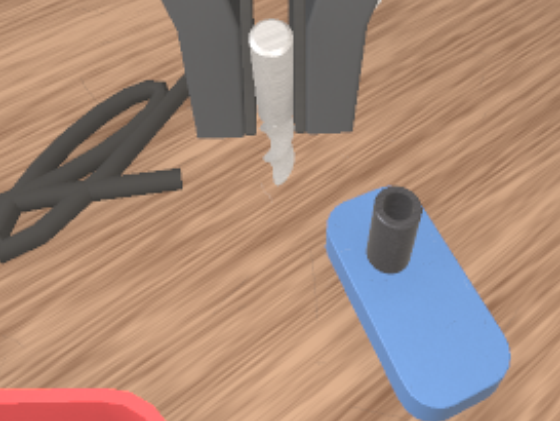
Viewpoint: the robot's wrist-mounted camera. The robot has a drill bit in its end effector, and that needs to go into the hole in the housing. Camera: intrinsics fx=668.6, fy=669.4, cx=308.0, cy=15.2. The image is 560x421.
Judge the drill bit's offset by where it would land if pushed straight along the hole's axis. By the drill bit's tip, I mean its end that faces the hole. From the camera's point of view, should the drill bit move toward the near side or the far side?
Toward the near side.
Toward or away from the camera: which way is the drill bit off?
Away from the camera
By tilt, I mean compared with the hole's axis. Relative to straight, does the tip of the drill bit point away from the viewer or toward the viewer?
away
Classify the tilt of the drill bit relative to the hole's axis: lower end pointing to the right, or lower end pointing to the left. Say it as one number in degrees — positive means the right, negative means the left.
-1
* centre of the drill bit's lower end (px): (279, 171)
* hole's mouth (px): (398, 206)
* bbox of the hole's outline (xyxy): [382, 192, 413, 220]
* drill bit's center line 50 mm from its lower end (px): (273, 74)
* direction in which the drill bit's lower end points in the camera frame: [-0.01, 0.53, 0.85]
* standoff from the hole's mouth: 4 mm
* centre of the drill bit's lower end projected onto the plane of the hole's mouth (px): (280, 180)
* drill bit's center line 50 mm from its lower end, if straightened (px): (277, 16)
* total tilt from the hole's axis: 15 deg
